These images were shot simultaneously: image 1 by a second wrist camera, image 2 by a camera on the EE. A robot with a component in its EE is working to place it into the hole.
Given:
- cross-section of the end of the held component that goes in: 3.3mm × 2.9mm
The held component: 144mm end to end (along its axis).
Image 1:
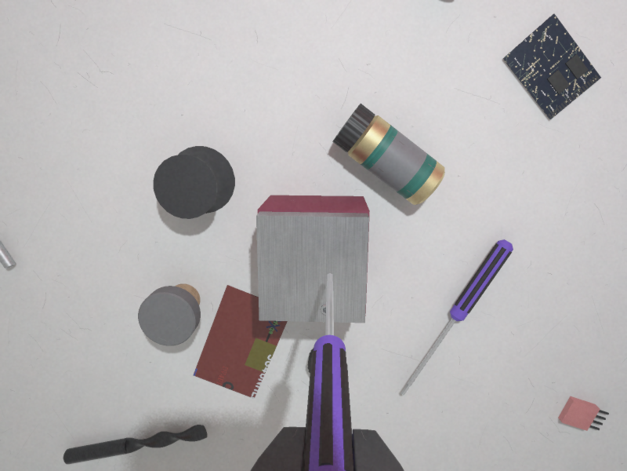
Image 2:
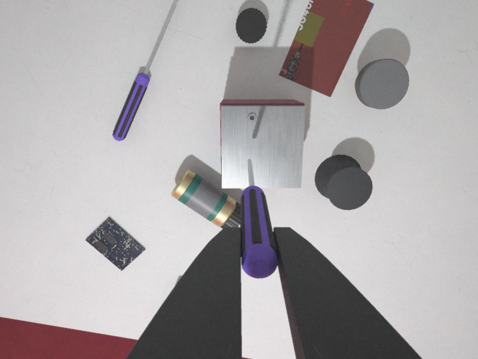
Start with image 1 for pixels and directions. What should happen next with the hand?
Move the component 2 mm left and 29 mm away from the camera. Then push it straight in.
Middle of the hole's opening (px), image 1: [325, 310]
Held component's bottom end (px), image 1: [329, 275]
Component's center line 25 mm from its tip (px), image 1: [329, 293]
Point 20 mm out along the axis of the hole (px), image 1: [325, 325]
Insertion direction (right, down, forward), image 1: [0.05, -0.25, 0.97]
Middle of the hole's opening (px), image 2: [252, 117]
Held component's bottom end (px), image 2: [249, 160]
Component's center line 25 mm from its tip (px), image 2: [250, 169]
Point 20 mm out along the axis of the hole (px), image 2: [253, 121]
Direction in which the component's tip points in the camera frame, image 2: [0.01, -0.29, 0.96]
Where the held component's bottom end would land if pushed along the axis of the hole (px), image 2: [248, 154]
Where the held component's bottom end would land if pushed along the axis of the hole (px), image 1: [330, 264]
